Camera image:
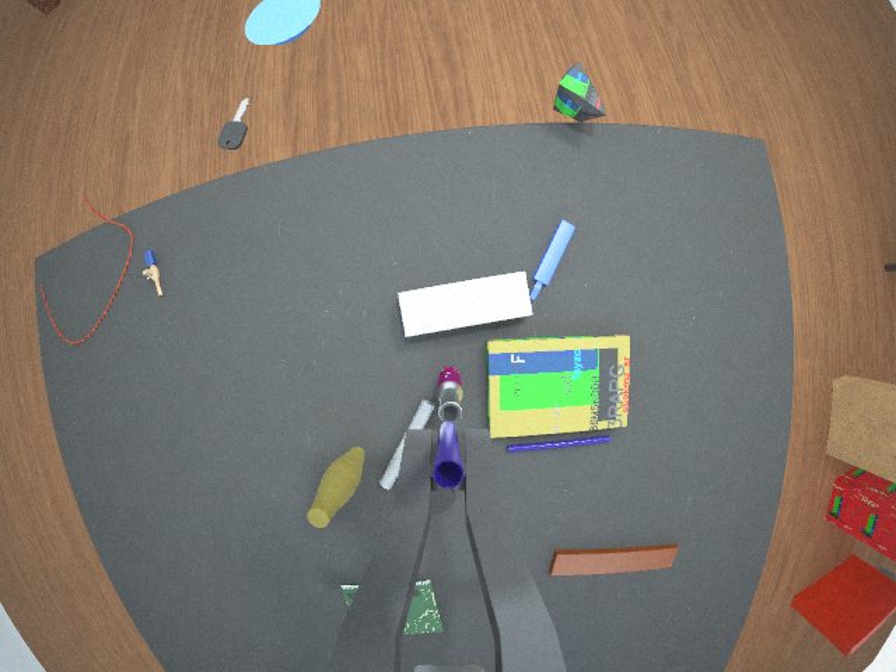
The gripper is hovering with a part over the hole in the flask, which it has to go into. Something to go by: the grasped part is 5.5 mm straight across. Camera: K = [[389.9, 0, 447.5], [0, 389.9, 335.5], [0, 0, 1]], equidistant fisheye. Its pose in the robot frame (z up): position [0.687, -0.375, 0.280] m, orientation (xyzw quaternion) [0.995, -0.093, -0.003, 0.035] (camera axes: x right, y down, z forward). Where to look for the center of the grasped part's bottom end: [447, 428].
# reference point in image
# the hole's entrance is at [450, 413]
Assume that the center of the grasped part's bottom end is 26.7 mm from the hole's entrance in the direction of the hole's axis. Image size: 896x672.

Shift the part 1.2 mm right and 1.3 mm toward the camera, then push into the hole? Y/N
No. That move goes the wrong way. Tilt the part's back end 12° away from the camera, pivoting on its tip. Move the part 1.2 mm right and 1.3 mm away from the camera. Then slide it straight in.
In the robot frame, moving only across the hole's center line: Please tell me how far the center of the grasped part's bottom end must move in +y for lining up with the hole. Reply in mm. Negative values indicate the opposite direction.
-1.5
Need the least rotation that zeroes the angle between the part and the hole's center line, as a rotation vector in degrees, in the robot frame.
[11, -2, 0]
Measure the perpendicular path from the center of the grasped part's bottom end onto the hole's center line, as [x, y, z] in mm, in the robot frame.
[0.9, -1.5, 0.0]
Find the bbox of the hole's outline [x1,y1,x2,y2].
[442, 405, 458, 421]
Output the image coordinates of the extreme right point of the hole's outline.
[458, 413]
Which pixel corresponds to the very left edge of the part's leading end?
[440, 428]
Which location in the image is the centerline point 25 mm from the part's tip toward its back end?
[447, 436]
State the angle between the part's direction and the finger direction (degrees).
48
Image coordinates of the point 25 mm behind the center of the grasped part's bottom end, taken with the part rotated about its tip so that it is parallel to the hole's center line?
[447, 451]
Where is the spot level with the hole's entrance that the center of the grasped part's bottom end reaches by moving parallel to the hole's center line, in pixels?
[447, 410]
